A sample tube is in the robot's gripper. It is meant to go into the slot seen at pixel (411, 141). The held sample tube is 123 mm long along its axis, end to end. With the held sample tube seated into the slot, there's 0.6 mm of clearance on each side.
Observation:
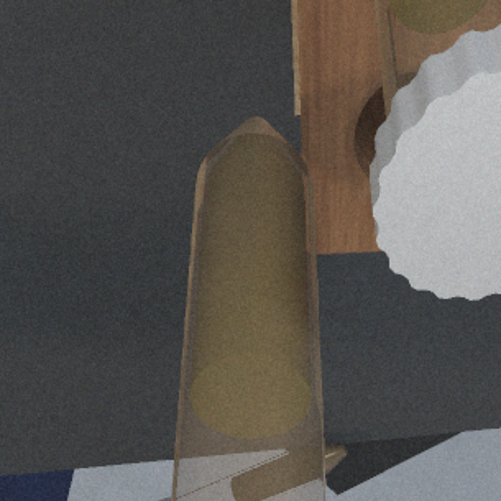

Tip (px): [255, 131]
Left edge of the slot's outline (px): [354, 148]
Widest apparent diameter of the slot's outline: 127 px
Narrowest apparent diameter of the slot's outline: 105 px
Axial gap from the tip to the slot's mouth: 2 mm
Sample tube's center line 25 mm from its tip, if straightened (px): [252, 214]
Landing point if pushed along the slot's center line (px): [256, 123]
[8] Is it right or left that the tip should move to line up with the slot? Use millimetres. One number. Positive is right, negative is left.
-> +31
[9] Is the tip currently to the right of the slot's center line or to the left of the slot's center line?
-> Left
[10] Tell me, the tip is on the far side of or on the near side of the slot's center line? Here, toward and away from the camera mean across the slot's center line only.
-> Near side
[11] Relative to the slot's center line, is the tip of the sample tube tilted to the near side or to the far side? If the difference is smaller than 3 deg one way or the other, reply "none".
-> none
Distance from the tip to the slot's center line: 31 mm
